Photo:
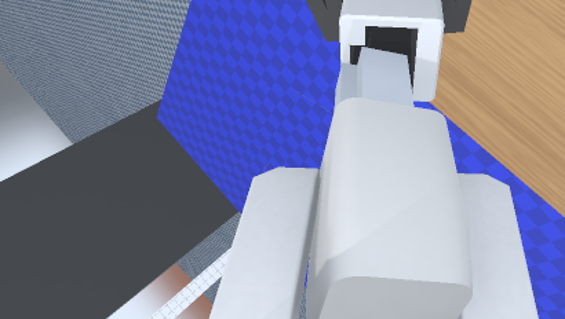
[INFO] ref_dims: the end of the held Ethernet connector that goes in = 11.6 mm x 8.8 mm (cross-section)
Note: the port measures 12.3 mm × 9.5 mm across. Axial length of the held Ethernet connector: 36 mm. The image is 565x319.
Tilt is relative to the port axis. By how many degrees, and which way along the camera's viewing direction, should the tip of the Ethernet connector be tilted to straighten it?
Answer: 2° toward the camera
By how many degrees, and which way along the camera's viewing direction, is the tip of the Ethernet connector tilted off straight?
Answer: 2° away from the camera
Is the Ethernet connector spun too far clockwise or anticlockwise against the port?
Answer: clockwise
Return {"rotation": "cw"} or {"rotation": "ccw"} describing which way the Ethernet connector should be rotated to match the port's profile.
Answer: {"rotation": "ccw"}
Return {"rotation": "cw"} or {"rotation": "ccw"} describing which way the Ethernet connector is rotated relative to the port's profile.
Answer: {"rotation": "cw"}
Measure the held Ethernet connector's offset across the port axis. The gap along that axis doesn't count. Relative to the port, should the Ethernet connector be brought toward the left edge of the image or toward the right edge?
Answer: It should be brought toward the right edge.
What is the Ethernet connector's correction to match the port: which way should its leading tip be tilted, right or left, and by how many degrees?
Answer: Right, 4 degrees
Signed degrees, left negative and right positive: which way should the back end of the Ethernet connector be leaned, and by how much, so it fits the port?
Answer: -4°
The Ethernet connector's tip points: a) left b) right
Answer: a
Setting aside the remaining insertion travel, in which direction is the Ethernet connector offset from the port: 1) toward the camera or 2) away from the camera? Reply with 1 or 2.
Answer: 2
